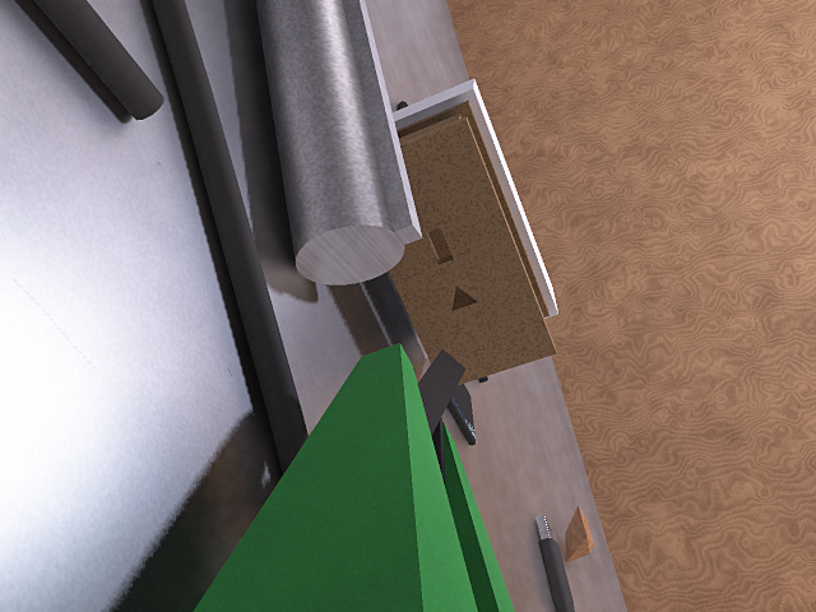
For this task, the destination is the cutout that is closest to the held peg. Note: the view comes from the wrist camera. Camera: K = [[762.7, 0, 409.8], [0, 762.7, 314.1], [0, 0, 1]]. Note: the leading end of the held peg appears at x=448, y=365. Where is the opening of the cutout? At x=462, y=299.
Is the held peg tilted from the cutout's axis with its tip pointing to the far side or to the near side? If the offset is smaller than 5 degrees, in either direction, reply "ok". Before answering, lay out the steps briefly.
Tip at x=448, y=365
30 mm back along its center line: x=427, y=398
If it were straight, that would be at x=442, y=429
The difference has a component of 27.0 px to the near side
At about 3.9 px/mm, that's 27.0 / 3.9 = 6.9 mm
Its back end leans asin(6.9 / 30) = 13° that way, so its tip points to the far side
So: Far side

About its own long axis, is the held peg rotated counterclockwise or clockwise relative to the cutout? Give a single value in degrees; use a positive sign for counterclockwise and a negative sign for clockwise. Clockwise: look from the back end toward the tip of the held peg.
0

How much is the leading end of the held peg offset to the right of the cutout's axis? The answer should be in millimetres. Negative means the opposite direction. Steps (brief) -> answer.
Tip at x=448, y=365, cutout at x=462, y=299
Gap along the axis ≈ 38.6 mm
Pushed straight in, it lands at x=453, y=304
Its miss has a component of 7.8 px left
Scale that way ≈ 3.33 px/mm
Offset = 7.8 / 3.33 = 2.3 mm
So: -2.3

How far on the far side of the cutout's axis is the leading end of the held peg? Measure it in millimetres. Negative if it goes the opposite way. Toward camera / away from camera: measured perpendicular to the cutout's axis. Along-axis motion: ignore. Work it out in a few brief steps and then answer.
Tip at x=448, y=365, cutout at x=462, y=299
Gap along the axis ≈ 38.6 mm
Pushed straight in, it lands at x=453, y=304
Its miss has a component of 5.4 px to the far side
Scale that way ≈ 3.05 px/mm
Offset = 5.4 / 3.05 = 1.8 mm
So: +1.8

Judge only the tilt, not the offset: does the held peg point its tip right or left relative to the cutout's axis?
Right

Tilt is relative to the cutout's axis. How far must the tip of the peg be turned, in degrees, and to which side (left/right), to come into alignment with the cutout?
7 degrees, left
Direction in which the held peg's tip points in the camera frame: [0.20, -0.18, 0.96]
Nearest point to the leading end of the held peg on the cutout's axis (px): x=458, y=359
